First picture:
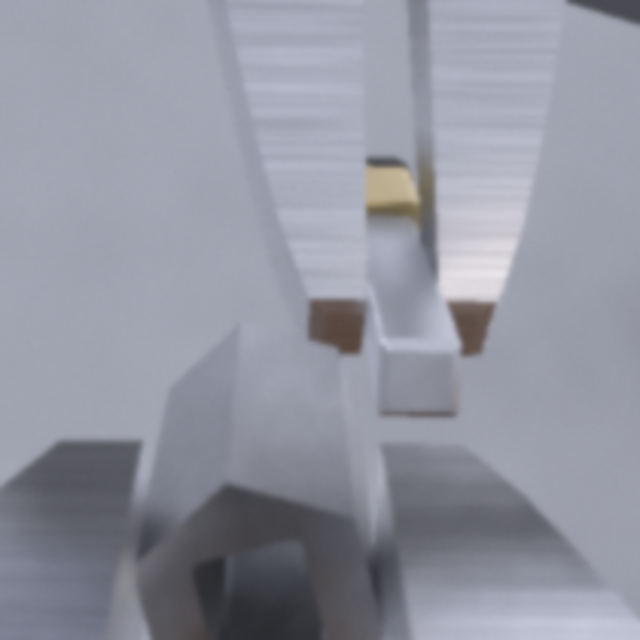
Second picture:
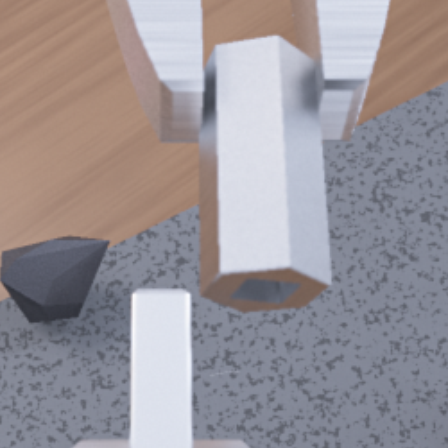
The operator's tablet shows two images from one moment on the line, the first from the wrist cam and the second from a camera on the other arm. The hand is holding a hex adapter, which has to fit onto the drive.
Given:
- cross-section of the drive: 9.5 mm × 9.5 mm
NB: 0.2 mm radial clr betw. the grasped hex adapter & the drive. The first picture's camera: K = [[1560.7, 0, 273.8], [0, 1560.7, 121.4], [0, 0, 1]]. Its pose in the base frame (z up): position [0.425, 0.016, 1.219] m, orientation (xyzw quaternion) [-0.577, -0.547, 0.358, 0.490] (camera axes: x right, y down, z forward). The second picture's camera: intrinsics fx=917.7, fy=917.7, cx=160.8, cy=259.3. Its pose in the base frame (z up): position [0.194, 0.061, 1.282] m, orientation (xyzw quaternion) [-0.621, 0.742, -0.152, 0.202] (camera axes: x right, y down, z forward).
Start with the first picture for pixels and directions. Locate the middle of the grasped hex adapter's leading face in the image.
(265, 413)

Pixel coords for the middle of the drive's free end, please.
(420, 381)

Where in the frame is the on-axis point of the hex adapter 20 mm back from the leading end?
(262, 484)

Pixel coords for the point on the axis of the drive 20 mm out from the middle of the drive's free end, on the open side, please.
(437, 447)

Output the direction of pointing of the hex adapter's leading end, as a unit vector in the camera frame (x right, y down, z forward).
[0.01, -0.18, 0.98]

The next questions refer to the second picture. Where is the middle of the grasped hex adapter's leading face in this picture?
(264, 291)

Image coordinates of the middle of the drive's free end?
(161, 297)

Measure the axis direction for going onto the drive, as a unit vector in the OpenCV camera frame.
[0.00, 0.92, -0.40]

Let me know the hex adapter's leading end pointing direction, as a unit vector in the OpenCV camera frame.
[-0.01, 0.92, -0.40]

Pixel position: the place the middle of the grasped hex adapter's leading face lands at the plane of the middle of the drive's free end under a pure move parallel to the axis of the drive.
(265, 304)

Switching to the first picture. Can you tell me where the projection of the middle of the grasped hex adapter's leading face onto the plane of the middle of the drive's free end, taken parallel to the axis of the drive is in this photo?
(265, 406)

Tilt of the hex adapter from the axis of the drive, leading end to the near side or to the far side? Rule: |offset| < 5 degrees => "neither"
neither

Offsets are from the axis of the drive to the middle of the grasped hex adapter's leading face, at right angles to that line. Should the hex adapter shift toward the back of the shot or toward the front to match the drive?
Toward the front

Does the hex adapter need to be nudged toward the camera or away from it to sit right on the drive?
Toward it

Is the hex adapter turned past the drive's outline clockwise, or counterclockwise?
counterclockwise

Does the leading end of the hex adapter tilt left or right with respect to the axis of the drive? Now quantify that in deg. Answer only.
0 degrees

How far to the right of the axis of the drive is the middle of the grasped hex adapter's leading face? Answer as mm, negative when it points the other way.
-18.1
